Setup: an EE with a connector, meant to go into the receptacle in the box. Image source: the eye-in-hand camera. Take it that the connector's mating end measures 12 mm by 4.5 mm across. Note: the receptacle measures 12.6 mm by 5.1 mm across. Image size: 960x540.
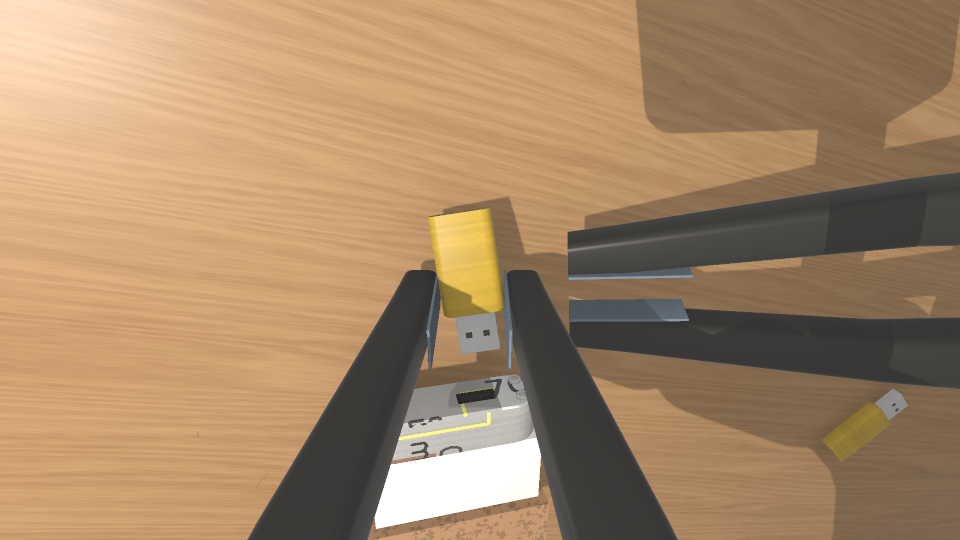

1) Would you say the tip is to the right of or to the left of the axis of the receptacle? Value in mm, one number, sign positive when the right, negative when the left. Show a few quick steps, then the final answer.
Tip at (480, 349), receptacle at (476, 396)
Gap along the axis ≈ 18.3 mm
Pushed straight in, it lands at (480, 396)
Its miss has a component of 4.7 px to the right
Scale that way ≈ 3.11 px/mm
Offset = 4.7 / 3.11 = 1.5 mm
So: 1.5
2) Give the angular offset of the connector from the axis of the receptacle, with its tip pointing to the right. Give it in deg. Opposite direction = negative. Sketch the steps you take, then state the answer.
Tip at (480, 349)
30 mm back along its center line: (465, 253)
If it were straight, that would be at (480, 260)
The difference has a component of 15.6 px to the left
At about 3.48 px/mm, that's 15.6 / 3.48 = 4.5 mm
Its tail end leans asin(4.5 / 30) = 9° that way, so its tip points to the right
So: 9
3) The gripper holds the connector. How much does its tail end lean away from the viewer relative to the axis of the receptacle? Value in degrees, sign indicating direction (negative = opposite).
16
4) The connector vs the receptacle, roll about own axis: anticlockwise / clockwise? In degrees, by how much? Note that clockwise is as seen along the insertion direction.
clockwise, 13°
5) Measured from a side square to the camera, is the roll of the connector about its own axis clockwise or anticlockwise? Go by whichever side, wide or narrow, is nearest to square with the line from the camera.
clockwise
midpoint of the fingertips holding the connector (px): (471, 287)
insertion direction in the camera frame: [0.00, 0.90, 0.44]
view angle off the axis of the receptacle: 50°
